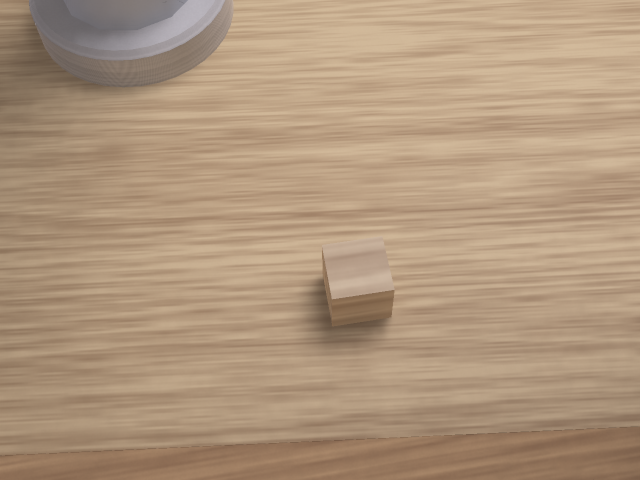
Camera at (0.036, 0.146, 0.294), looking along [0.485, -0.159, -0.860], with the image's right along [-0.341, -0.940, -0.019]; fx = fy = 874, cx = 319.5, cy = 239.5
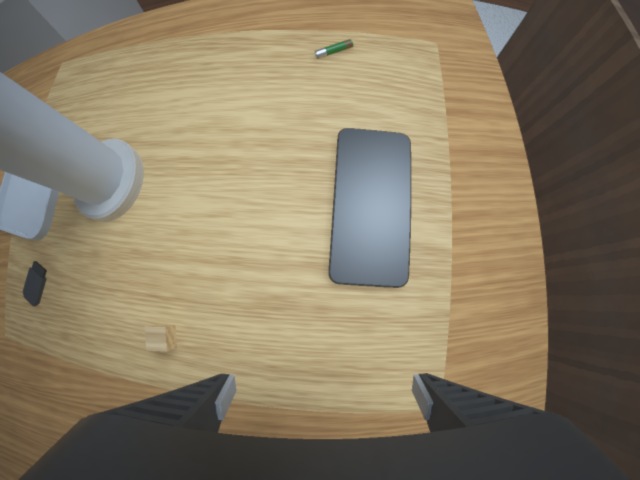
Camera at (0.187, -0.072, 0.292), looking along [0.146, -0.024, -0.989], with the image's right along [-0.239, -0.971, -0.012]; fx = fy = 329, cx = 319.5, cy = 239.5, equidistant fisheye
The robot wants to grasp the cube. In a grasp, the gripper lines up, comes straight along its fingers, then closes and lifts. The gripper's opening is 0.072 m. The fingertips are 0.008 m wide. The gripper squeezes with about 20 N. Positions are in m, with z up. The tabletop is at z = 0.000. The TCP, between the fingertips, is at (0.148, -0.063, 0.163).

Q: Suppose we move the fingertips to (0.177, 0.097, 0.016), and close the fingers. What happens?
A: It's held firmly, and lifts cleanly.

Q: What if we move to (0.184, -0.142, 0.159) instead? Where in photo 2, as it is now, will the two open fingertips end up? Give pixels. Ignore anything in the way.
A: (401, 254) and (541, 252)

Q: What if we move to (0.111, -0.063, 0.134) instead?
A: (270, 433) and (411, 430)

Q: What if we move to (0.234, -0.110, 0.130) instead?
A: (302, 181) and (436, 183)

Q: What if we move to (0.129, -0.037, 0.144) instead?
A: (207, 416) and (356, 423)
